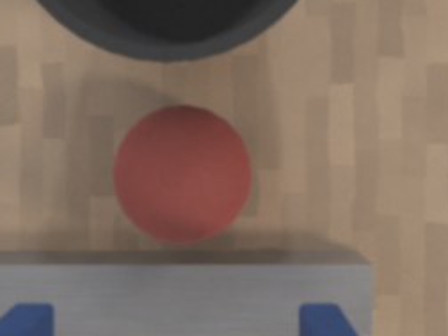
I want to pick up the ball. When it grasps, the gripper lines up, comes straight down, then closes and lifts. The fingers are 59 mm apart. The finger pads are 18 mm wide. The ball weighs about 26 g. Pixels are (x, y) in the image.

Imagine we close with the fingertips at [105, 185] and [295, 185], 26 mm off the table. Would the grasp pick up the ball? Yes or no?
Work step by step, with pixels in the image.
Way in: clear.
The fingers overlap it by 18 mm from their tips.
Width at the pads: 42 mm
Once gripped, the pads press on it about 10° from head-on.
Weight: about 26 g
Center of mass: [182, 174], 3 mm horizontally from the middle of where it's gripped
The pads can hold that.
Answer: Yes
